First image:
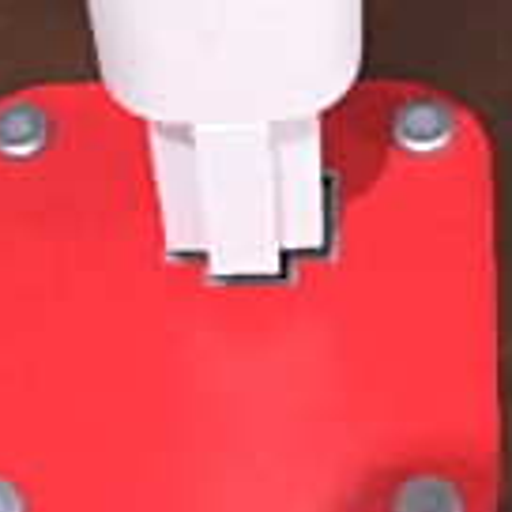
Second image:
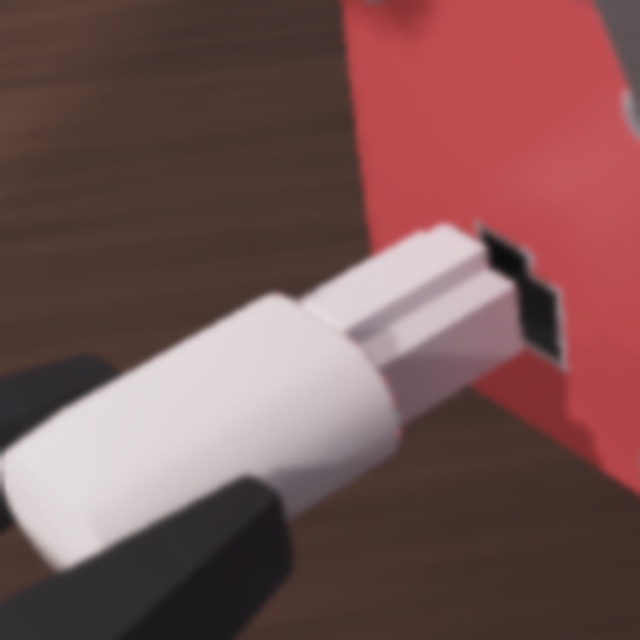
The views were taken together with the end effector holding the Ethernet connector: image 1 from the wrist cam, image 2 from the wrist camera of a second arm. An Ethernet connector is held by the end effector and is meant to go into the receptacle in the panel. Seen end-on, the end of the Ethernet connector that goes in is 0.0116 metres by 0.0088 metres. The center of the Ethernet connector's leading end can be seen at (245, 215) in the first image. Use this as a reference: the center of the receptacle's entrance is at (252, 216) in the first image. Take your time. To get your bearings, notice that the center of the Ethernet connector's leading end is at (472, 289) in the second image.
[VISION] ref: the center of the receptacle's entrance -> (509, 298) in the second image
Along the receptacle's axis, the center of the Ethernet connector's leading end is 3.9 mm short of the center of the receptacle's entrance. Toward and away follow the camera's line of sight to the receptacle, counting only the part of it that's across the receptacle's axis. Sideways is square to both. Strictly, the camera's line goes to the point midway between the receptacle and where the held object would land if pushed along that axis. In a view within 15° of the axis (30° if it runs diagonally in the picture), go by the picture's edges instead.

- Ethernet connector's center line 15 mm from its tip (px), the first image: (230, 59)
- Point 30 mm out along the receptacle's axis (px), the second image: (227, 469)
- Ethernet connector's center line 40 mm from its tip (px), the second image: (74, 527)
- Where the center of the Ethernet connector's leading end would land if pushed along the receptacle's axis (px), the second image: (507, 268)
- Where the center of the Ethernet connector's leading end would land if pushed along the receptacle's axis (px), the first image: (248, 250)
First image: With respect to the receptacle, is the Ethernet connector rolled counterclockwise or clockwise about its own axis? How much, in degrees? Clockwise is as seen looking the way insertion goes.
Counterclockwise, 1.4°
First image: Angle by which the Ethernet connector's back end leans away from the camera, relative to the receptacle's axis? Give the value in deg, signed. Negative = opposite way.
0.0
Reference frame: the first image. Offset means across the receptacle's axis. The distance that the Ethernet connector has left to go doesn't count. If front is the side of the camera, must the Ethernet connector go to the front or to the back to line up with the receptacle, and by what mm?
To the back, 3.2 mm.
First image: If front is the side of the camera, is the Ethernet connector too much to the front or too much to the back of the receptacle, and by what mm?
Too much to the front, 3.2 mm.
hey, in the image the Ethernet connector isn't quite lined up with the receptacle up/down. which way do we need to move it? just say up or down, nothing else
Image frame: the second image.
down
